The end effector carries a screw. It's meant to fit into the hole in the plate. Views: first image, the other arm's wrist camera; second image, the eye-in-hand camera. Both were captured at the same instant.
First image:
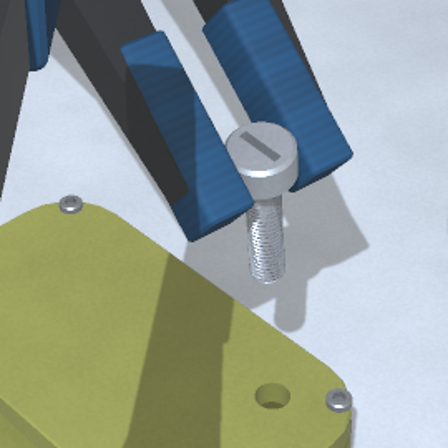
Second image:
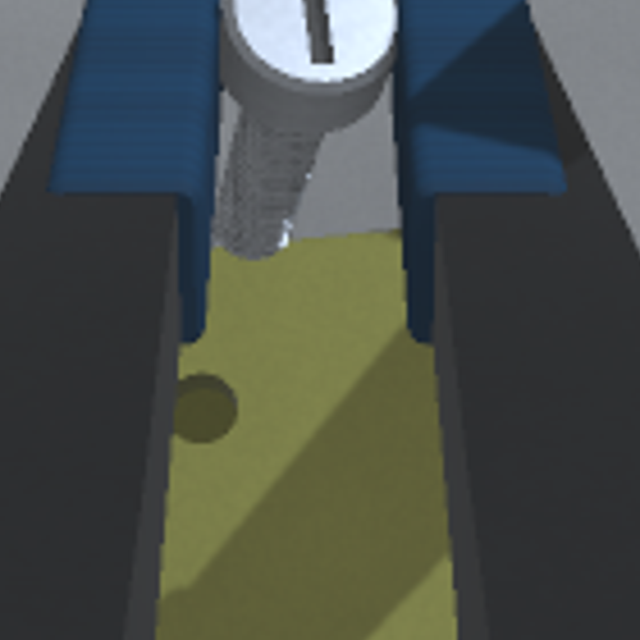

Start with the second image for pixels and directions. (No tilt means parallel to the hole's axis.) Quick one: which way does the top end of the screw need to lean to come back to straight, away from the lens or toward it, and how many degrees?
Toward the lens, 5°
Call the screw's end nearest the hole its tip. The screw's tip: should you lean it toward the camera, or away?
away
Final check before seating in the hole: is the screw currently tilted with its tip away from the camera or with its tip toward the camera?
It is tilted with its tip 5° toward the camera.
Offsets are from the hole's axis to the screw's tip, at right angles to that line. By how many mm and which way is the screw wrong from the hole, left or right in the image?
5.4 mm right
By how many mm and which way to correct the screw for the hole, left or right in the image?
5.4 mm left
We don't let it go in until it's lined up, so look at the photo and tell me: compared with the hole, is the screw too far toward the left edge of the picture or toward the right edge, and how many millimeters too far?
Toward the right edge, 5.4 mm
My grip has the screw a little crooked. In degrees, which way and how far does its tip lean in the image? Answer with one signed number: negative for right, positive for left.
10°
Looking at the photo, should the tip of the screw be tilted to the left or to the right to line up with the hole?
To the right.
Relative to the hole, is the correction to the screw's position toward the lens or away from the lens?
Toward the lens
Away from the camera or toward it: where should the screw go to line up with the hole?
Toward it
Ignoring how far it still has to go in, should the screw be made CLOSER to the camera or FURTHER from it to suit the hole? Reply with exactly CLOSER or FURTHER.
CLOSER
